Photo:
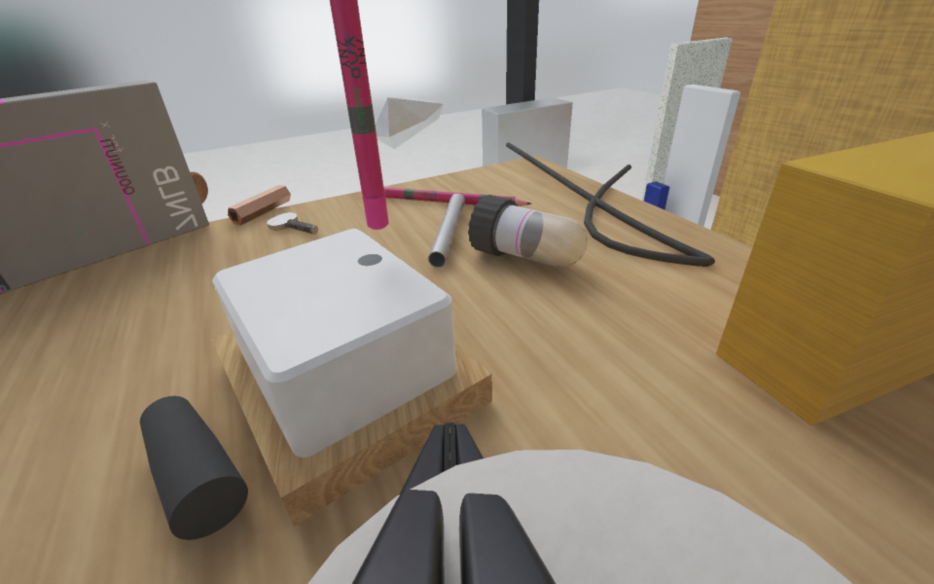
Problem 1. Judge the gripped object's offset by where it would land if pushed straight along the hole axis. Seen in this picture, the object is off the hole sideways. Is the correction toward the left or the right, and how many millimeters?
Toward the left, 5 mm

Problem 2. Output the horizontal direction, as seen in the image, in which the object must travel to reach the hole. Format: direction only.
left

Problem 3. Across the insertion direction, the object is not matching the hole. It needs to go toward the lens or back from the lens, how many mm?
Toward the lens, 1 mm.

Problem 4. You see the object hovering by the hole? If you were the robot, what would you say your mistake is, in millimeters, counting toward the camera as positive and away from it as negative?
-1 mm

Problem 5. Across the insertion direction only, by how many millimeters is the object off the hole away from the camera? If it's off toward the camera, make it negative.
+1 mm
